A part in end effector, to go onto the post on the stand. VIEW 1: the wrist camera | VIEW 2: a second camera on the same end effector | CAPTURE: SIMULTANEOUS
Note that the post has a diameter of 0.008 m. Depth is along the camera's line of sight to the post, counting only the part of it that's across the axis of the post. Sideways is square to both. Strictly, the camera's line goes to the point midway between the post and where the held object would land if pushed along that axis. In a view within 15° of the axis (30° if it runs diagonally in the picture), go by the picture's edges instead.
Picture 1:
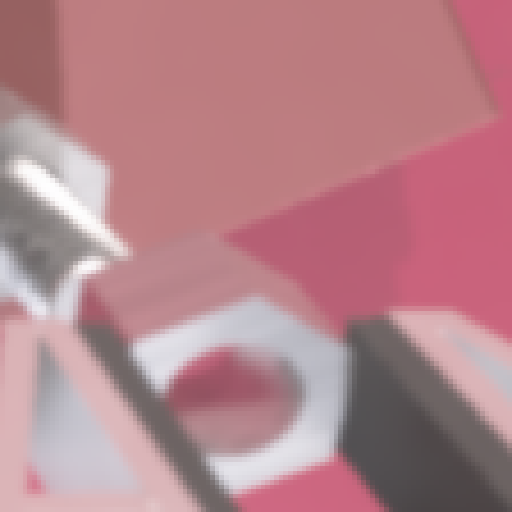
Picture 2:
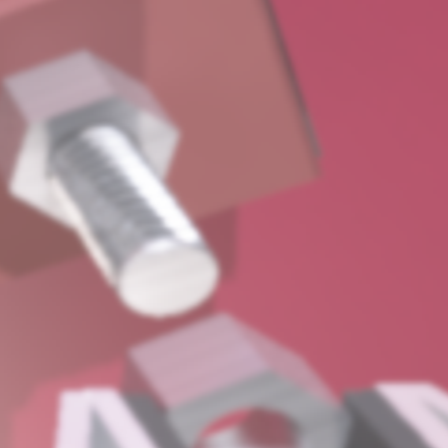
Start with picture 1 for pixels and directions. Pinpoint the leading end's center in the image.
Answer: (175, 324)
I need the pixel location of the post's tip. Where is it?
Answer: (108, 314)
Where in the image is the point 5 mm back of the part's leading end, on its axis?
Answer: (216, 380)
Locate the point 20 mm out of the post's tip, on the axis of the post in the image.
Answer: (279, 503)
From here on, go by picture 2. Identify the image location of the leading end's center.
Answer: (203, 392)
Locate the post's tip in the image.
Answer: (168, 280)
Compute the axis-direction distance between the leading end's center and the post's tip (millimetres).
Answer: 7.9 mm
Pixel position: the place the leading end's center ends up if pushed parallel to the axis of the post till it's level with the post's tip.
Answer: (157, 316)
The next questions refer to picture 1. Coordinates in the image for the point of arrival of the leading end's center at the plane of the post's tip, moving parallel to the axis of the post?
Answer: (114, 260)
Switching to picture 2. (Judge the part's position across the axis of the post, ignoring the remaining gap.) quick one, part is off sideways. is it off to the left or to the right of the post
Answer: to the left
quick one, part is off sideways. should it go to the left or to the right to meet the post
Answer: to the right
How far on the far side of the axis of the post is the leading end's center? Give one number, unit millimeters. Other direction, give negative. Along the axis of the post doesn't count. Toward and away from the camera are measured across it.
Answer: 3.2
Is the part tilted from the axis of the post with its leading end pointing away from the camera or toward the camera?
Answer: Away
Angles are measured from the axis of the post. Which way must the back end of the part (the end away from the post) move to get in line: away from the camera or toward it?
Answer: Away from the camera
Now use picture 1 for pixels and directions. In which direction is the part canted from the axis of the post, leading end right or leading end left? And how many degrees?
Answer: Right, 6 degrees
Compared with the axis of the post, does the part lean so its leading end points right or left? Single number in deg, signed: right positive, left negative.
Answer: 6
